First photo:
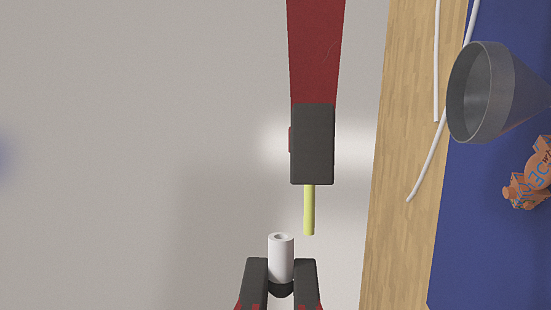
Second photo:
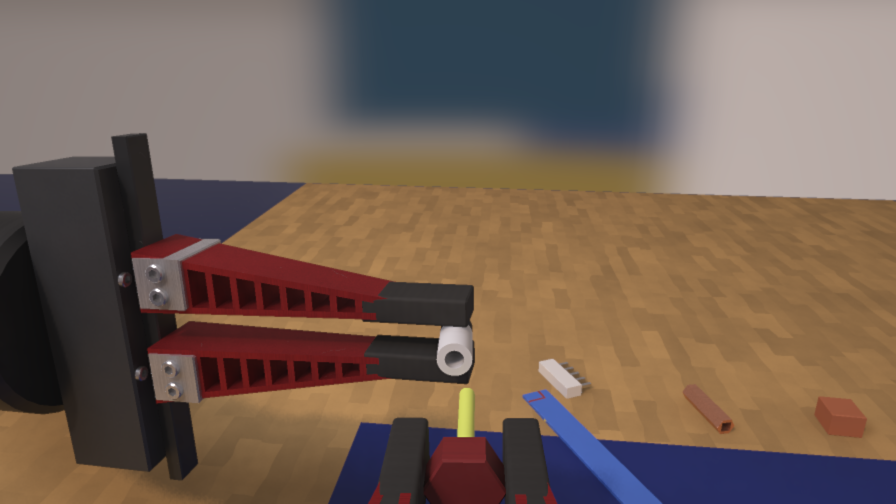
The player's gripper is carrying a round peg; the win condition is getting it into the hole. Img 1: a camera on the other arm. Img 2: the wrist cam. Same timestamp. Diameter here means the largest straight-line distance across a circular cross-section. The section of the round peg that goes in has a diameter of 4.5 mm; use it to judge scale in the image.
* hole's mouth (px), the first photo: [281, 236]
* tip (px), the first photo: [309, 233]
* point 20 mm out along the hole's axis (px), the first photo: [281, 186]
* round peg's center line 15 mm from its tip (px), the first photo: [309, 197]
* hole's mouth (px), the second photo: [454, 359]
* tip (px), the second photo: [467, 394]
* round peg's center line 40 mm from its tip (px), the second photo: [464, 485]
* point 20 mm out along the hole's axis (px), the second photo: [451, 395]
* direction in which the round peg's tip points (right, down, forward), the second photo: [0.05, -0.27, 0.96]
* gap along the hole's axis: 0.2 mm
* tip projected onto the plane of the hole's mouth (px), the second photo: [467, 394]
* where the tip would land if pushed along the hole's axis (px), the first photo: [309, 233]

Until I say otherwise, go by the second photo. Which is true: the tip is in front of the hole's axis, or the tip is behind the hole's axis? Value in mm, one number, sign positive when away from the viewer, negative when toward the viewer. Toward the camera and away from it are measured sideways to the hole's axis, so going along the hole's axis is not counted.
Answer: 10.9

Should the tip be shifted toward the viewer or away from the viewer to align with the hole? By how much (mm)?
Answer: toward, 10.9 mm

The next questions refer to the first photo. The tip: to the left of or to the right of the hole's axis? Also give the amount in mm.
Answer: right, 11.1 mm

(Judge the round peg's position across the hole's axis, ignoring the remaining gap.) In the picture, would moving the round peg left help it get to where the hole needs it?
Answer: Yes
